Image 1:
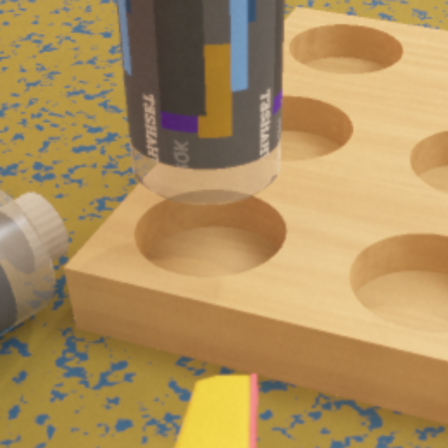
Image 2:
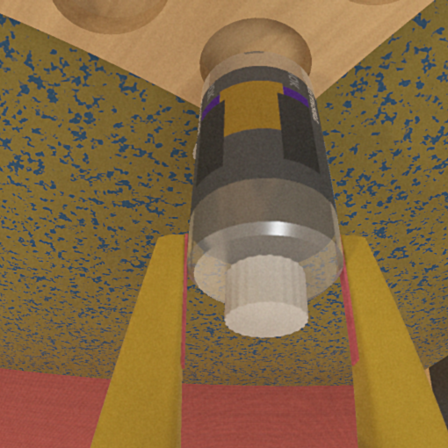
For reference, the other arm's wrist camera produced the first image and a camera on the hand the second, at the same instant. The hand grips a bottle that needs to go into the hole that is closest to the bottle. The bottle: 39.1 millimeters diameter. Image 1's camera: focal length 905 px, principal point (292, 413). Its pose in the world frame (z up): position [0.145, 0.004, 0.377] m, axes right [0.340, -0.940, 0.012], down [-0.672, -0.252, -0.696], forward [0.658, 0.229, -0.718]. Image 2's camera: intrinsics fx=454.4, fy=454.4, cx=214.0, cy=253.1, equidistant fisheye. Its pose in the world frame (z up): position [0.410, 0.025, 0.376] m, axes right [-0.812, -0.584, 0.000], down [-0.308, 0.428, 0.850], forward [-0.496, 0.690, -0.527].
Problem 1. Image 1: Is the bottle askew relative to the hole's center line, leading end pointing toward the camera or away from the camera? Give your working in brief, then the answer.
If it were straight, the bottle would be seen about 59° from end-on
It's seen about 62° from end-on
Its back end leans 62 - 59 = 3° away from the camera, so its leading end points toward the camera
Answer: Toward
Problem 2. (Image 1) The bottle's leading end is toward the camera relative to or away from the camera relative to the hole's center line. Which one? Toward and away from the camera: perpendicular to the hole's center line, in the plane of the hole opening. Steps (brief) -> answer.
Image 1: leading end at (206, 171), hole at (210, 230)
Image 2: leading end at (257, 95), hole at (256, 66)
Let g be the gap along the axis, d the offset away from image 1's camera, and s the offset to the right in image 1
s ≈ 0.0 mm
In image 1 it looks 15.6 mm out along the axis: 0.83 g + 0.56 d = 15.6
In image 2 it looks -0.6 mm across the axis (right is positive): -0.94 d + 0.33 s = -0.6
Solving: g = 18.4 mm, d = 0.6 mm
Answer: Away
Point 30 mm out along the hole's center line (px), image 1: (204, 132)
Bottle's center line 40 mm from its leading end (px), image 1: (201, 17)
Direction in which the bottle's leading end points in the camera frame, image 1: [-0.04, 0.73, 0.69]
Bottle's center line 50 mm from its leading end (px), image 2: (262, 203)
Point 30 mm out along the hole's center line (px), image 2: (261, 116)
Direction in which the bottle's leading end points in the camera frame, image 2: [0.04, -0.83, 0.56]
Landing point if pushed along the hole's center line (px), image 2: (254, 65)
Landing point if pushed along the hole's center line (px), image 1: (210, 229)
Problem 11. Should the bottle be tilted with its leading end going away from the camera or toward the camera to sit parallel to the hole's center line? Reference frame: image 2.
Toward
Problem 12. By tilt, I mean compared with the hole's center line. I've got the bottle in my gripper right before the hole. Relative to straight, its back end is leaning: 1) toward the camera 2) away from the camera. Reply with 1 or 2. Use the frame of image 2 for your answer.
1
